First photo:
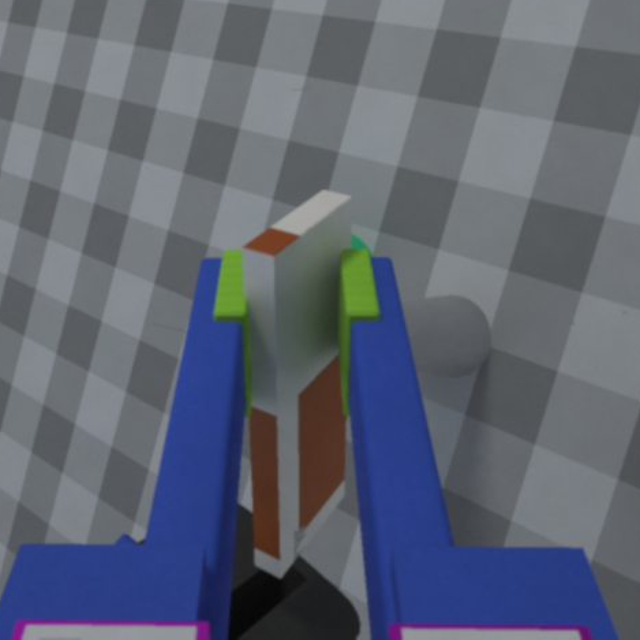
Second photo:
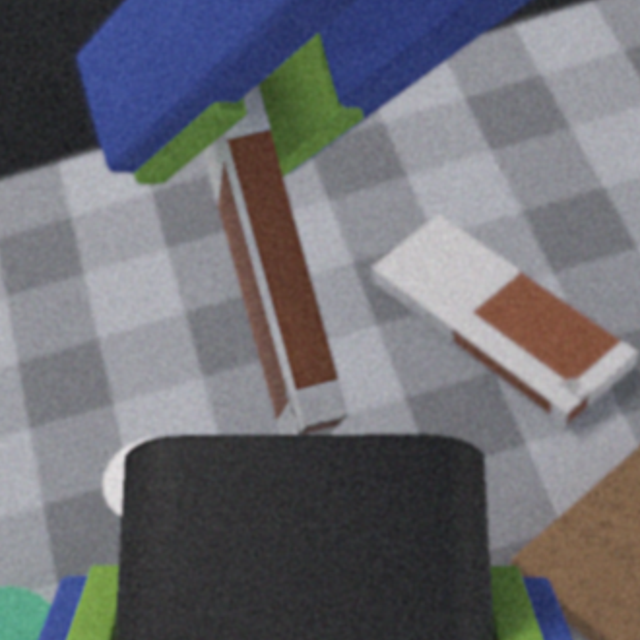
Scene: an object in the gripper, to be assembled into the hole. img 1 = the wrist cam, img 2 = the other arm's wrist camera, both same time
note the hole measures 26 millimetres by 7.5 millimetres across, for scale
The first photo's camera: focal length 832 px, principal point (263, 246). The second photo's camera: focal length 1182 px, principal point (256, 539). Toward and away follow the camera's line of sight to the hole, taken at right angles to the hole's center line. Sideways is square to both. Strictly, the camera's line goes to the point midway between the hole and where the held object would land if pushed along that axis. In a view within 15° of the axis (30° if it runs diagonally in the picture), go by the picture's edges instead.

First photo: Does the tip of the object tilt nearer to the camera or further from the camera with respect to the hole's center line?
further
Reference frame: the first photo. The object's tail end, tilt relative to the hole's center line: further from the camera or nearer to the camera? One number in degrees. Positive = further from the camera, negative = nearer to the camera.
-12
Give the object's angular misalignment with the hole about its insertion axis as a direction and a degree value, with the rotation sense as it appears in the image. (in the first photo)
anticlockwise 5 deg
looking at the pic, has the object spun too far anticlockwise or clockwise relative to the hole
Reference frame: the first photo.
anticlockwise
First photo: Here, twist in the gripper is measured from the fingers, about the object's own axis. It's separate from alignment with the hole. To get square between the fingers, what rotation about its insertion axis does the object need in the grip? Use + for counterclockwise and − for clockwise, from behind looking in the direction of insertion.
32°
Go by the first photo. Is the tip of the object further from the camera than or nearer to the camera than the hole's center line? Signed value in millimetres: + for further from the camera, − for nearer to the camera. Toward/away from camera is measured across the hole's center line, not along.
8
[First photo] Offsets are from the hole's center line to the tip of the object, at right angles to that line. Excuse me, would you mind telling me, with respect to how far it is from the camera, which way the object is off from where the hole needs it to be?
Too far from the camera
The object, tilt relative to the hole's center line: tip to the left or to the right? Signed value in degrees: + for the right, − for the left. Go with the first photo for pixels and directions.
19
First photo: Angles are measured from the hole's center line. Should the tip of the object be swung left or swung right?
It should be swung left.
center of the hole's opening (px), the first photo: (256, 596)
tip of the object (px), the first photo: (301, 529)
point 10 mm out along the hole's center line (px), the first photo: (275, 559)
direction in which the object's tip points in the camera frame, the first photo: [0.02, 0.89, 0.46]
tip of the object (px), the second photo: (314, 435)
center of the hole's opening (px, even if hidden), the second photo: (321, 499)
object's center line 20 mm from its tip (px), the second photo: (275, 293)
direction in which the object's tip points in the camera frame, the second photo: [0.26, 0.96, -0.04]
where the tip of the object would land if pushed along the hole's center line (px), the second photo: (315, 522)
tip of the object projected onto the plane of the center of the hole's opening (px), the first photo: (278, 574)
